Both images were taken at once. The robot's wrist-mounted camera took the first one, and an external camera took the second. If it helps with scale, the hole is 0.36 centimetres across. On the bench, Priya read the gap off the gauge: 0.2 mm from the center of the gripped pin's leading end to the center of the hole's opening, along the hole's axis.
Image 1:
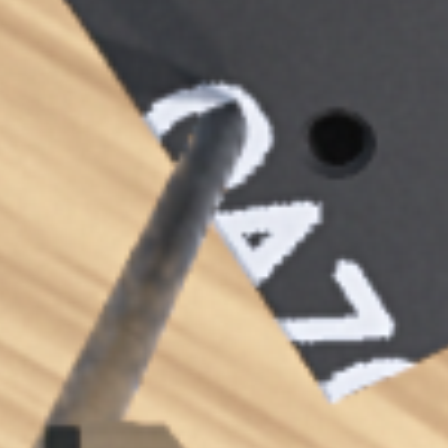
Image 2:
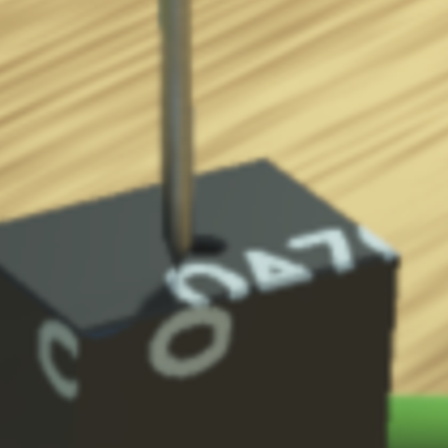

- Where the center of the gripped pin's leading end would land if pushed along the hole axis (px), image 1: [236, 102]
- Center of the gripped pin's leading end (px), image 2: [178, 272]
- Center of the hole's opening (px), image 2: [203, 245]
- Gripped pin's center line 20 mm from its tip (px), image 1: [174, 232]
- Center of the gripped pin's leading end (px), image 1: [236, 103]
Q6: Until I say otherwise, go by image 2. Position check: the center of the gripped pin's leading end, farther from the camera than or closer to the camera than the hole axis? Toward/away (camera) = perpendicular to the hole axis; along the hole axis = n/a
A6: Closer
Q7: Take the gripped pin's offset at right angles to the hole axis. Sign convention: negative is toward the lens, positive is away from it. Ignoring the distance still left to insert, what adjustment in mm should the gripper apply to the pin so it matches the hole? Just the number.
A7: 6.4
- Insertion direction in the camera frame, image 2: [-0.01, 0.89, 0.47]
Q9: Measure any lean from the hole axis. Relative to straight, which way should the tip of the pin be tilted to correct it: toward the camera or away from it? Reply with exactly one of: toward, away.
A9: toward
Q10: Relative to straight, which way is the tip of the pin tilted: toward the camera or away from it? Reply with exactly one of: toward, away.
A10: away
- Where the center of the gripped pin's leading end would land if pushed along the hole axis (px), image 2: [178, 274]
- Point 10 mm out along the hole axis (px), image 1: [337, 215]
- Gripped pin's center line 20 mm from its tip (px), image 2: [176, 101]
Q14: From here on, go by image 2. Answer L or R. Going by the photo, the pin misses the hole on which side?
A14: L
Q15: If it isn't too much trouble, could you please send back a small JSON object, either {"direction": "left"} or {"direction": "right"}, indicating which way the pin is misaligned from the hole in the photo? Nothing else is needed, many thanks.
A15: {"direction": "left"}
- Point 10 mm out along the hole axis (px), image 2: [208, 155]
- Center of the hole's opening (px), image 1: [336, 143]
